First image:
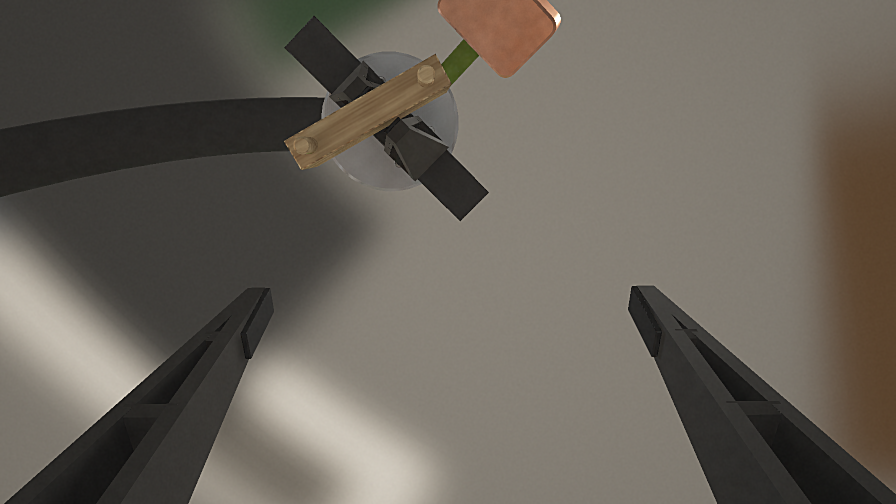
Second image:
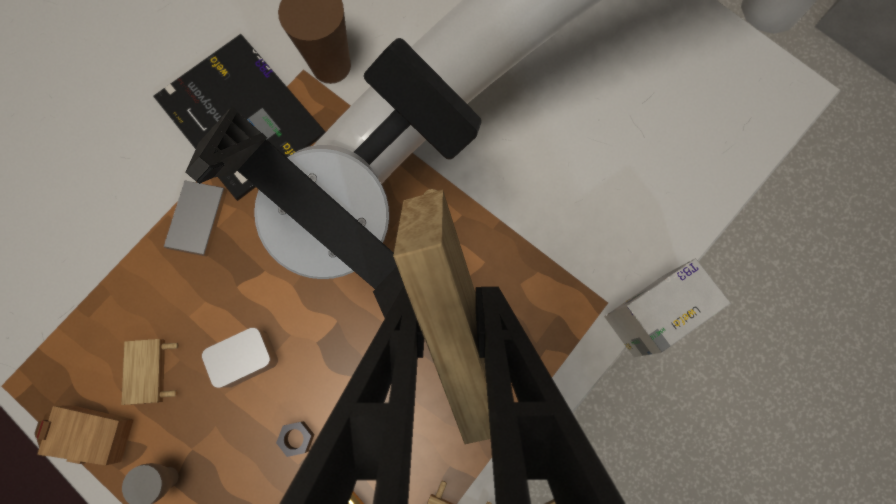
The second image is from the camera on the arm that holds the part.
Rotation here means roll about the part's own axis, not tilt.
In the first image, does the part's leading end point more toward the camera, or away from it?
toward
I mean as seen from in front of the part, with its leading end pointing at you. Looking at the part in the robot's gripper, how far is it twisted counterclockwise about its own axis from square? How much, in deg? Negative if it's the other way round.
-15.9
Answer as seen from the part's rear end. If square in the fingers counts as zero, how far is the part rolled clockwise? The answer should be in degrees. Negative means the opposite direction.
-15.9
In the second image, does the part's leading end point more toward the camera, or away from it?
away
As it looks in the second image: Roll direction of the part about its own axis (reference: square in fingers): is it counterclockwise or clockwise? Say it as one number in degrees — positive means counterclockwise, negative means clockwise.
15.9
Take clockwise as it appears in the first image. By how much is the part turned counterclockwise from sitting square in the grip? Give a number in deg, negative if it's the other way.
-15.9
